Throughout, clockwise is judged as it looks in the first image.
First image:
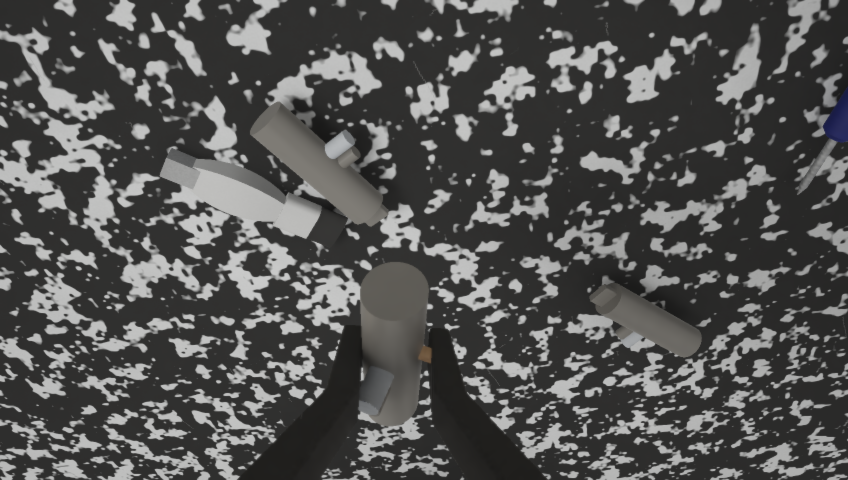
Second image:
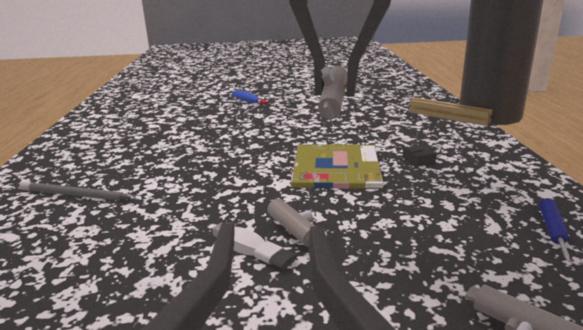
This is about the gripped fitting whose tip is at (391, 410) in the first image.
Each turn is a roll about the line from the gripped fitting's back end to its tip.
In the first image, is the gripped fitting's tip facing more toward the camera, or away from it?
away
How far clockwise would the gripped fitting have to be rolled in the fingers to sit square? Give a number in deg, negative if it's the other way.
-21
